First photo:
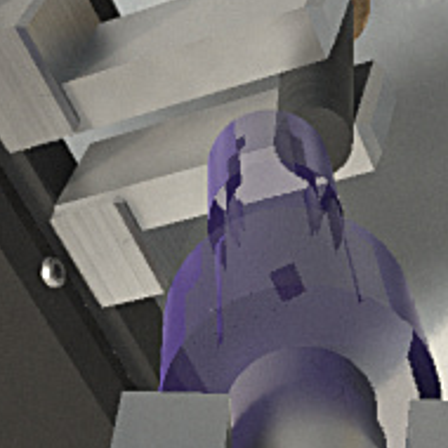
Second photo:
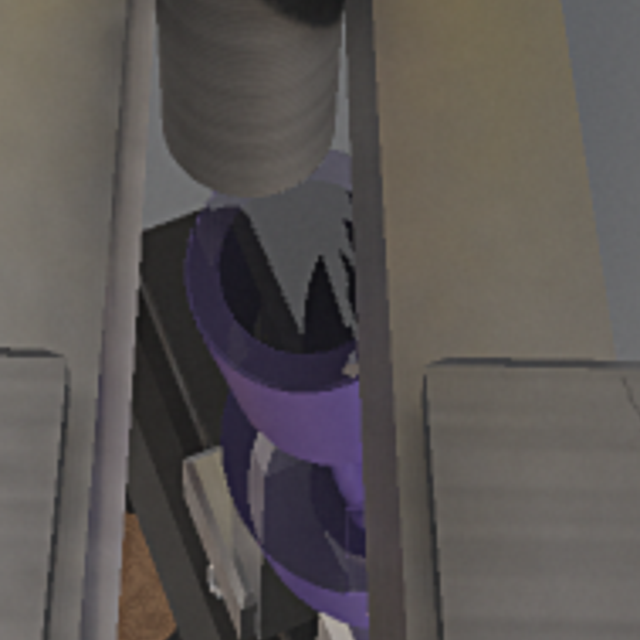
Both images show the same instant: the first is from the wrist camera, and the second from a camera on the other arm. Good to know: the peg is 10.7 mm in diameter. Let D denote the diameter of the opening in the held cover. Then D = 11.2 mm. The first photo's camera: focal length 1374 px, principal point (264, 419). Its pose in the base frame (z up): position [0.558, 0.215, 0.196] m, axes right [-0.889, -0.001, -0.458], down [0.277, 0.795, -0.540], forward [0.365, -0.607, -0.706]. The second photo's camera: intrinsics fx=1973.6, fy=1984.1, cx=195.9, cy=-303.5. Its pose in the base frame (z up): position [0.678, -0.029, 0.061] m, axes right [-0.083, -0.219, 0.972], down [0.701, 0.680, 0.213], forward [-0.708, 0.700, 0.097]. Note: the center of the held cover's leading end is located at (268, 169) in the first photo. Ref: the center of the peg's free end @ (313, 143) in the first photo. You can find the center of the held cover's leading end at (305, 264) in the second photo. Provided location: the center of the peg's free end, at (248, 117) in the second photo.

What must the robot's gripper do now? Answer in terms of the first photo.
Tilt the held cover's back end 5 degrees to the left and 11 degrees away from the viewer, pivoting on its leading end. Move the held cover 6 mm to the right and 1 mm away from the viewer. Then slide it straight on.
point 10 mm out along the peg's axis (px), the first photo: (311, 179)
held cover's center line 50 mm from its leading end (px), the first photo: (290, 334)
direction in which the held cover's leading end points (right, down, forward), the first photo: [-0.04, -0.48, 0.88]
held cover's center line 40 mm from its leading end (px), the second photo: (357, 414)
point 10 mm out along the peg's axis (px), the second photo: (247, 195)
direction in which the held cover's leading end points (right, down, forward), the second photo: [-0.15, -0.54, -0.83]
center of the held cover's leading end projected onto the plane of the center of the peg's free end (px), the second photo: (310, 185)
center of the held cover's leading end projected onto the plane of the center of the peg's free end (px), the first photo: (272, 131)
